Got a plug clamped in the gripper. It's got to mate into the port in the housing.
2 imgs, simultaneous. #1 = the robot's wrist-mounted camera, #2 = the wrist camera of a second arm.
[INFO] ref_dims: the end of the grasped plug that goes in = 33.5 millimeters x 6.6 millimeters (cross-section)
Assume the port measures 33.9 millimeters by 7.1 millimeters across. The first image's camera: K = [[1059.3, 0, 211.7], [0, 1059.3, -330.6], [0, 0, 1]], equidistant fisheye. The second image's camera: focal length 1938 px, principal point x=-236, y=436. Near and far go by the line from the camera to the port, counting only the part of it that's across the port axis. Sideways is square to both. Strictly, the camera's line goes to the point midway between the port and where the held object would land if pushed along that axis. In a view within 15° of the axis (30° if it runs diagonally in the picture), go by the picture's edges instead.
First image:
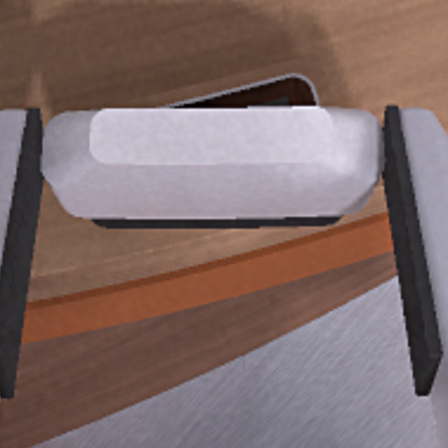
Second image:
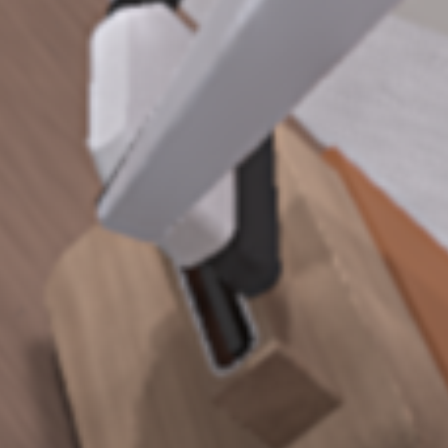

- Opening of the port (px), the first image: x=198, y=124
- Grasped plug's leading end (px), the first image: x=216, y=205
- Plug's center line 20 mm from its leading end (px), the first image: x=213, y=165
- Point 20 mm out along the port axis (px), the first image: x=195, y=76
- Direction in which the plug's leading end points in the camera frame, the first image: [0.02, 0.68, 0.74]
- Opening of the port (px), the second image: x=212, y=292
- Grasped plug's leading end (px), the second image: x=260, y=208
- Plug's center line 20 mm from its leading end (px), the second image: x=166, y=127
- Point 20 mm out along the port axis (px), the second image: x=120, y=215
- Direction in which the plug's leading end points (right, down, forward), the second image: [0.75, 0.49, 0.44]
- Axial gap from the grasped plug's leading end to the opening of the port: 6.5 mm
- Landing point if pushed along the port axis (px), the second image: x=289, y=234
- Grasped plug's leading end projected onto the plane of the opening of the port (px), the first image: x=216, y=216
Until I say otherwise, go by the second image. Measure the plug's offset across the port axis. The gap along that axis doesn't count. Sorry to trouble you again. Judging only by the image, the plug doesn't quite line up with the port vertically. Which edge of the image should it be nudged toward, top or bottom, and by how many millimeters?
Bottom, 13.0 mm
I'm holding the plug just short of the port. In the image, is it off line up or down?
up
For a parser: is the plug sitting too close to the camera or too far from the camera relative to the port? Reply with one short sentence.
It is too close to the camera.
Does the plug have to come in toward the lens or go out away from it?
out
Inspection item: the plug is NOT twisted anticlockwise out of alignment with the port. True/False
True
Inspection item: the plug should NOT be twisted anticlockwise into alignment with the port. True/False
False
